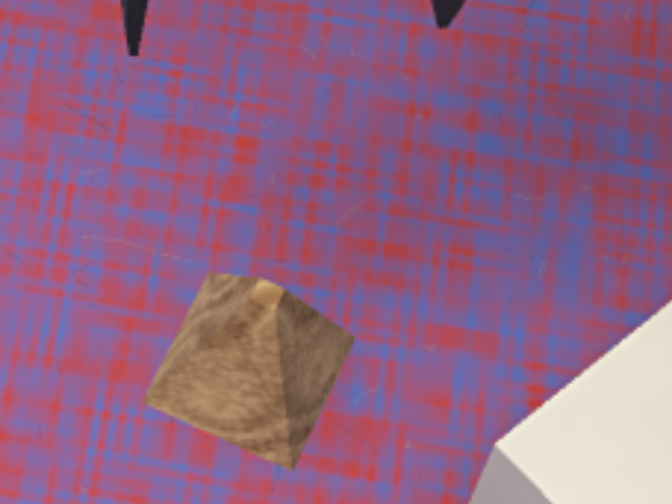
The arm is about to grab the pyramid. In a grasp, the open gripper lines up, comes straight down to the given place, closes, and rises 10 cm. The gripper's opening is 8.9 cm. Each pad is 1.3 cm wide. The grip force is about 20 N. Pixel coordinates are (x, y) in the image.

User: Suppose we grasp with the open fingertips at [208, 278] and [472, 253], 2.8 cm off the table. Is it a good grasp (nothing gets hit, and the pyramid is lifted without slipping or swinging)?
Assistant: No.
